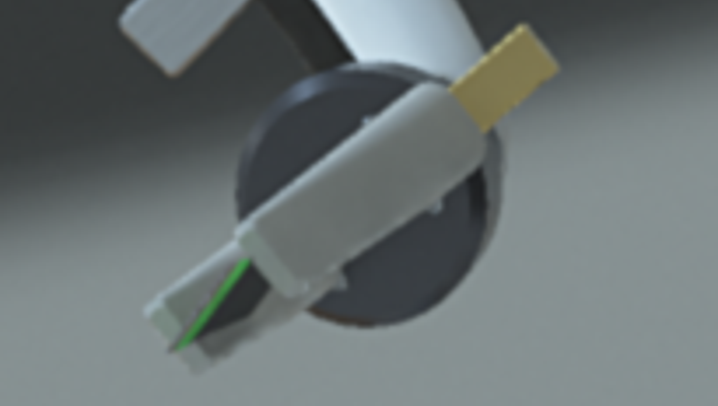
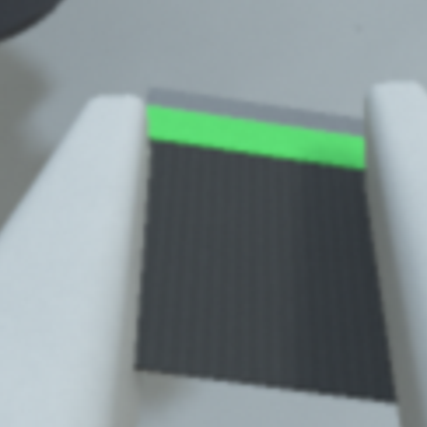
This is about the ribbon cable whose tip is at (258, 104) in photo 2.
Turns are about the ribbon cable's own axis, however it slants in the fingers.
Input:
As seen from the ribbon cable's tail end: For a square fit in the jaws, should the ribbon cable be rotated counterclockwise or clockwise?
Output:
Counterclockwise
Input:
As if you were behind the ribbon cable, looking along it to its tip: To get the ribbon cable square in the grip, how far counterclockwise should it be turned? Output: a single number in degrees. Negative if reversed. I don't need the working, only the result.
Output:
12
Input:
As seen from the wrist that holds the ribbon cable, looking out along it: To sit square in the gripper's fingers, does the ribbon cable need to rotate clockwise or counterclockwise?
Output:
Counterclockwise
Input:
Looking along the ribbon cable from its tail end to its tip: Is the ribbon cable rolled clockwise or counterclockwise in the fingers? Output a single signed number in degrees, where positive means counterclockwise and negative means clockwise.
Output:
-12
